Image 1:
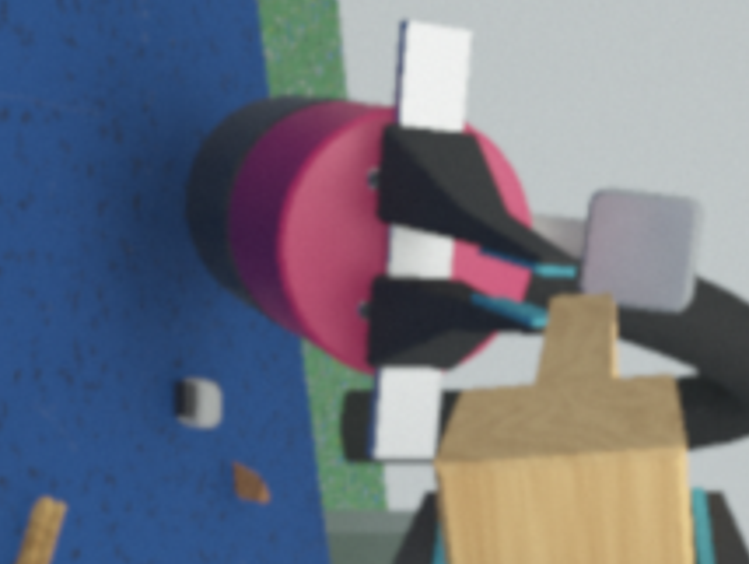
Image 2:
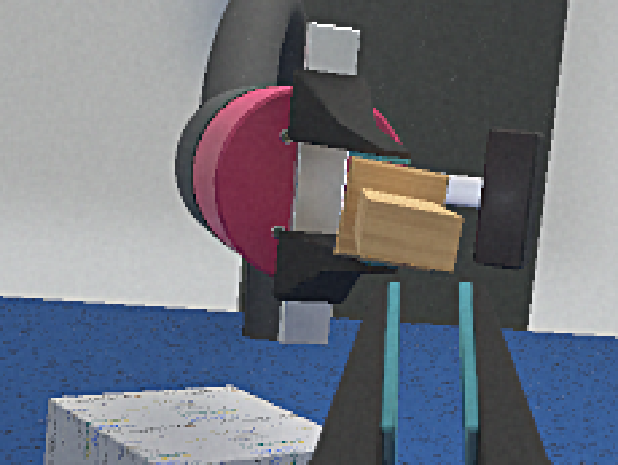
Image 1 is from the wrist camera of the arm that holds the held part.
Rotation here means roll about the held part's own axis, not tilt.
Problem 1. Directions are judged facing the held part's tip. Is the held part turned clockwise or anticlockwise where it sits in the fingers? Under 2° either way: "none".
clockwise
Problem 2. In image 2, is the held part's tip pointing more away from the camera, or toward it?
toward
